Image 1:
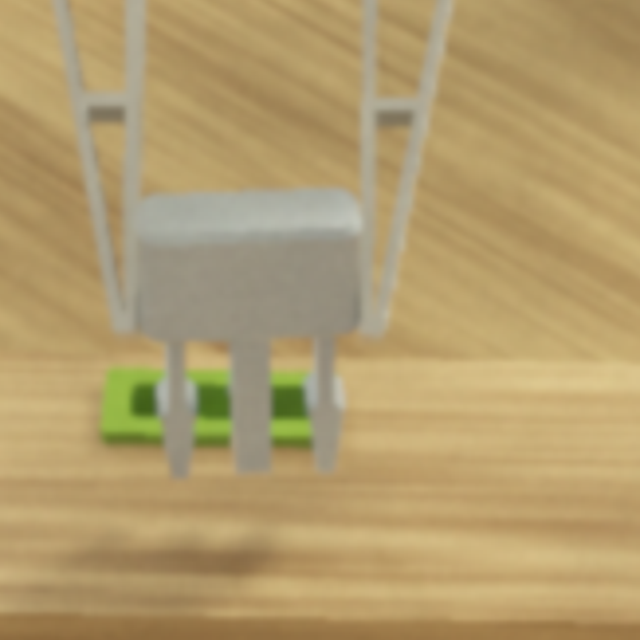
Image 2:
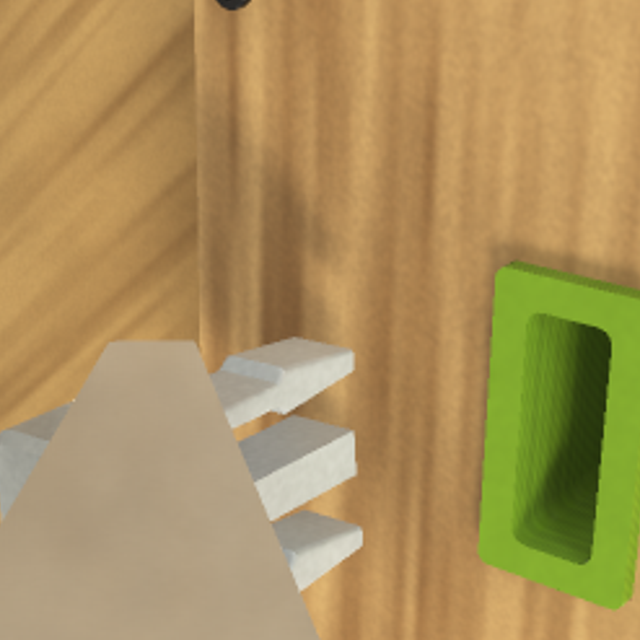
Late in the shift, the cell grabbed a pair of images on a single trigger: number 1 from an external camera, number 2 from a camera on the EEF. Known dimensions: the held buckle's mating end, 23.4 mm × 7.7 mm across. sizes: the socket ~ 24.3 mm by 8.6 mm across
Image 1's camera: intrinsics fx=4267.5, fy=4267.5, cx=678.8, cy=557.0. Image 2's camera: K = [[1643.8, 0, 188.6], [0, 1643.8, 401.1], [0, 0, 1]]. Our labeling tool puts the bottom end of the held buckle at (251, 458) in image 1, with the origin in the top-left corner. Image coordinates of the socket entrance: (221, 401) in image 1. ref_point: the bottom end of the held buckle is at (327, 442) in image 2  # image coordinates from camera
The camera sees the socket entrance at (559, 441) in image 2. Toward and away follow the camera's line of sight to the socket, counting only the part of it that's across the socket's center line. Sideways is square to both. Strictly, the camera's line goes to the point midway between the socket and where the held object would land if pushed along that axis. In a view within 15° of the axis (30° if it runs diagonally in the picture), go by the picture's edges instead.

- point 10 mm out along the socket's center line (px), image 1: (221, 338)
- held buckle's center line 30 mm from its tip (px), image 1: (249, 265)
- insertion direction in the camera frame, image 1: [-0.06, 0.81, 0.58]
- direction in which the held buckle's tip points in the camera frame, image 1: [-0.05, 0.78, 0.62]
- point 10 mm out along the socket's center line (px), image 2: (503, 480)
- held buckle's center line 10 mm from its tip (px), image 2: (261, 477)
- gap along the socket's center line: 6 mm
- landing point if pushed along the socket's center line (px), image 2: (362, 422)
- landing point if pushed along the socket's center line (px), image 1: (251, 496)

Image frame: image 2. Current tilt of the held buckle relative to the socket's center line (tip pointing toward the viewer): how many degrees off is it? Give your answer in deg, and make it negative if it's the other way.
1.5

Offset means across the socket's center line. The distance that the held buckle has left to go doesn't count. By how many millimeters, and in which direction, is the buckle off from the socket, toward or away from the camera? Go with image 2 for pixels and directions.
19 mm away from the camera

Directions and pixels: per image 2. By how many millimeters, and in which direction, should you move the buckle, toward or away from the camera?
19 mm toward the camera

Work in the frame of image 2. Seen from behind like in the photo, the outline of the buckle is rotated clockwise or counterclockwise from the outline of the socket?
counterclockwise

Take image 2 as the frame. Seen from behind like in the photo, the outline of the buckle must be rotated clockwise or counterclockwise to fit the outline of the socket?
clockwise

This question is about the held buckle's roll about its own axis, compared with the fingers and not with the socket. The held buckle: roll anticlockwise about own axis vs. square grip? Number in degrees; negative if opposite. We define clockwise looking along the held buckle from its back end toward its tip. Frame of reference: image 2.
5.4

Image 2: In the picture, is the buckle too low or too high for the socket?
It's too high in the picture.

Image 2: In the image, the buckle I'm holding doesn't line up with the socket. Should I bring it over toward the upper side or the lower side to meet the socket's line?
lower

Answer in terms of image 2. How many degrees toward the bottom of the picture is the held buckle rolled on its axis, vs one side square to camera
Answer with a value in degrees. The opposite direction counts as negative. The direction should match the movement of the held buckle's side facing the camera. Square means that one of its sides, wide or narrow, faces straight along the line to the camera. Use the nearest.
32.8

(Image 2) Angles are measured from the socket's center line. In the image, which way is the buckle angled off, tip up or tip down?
Tip down
